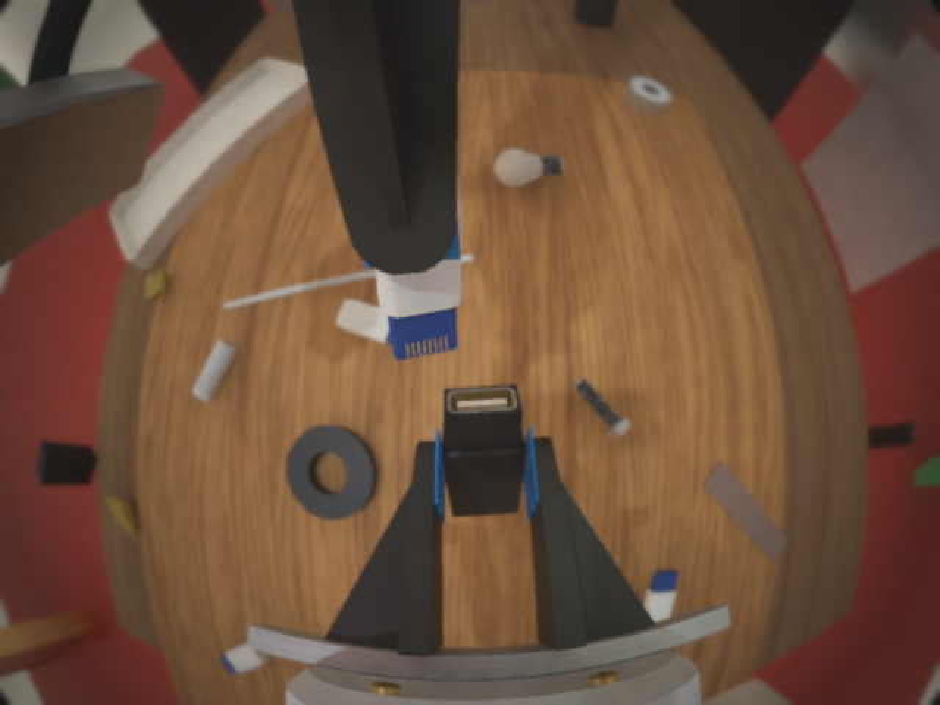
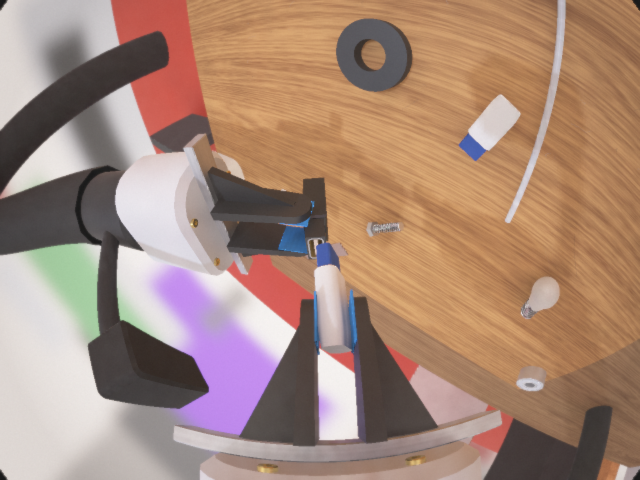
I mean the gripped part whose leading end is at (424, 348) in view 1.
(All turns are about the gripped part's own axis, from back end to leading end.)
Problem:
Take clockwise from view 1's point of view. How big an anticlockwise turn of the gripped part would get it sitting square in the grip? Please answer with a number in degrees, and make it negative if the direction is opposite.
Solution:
-18
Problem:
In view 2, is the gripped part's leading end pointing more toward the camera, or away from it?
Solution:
away
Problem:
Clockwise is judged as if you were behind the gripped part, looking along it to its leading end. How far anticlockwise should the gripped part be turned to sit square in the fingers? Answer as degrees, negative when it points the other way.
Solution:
-18
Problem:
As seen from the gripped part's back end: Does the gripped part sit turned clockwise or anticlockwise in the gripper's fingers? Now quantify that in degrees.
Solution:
anticlockwise, 18 deg
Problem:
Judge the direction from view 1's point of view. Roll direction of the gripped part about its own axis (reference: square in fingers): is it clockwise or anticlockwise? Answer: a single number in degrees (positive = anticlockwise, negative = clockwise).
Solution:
+18
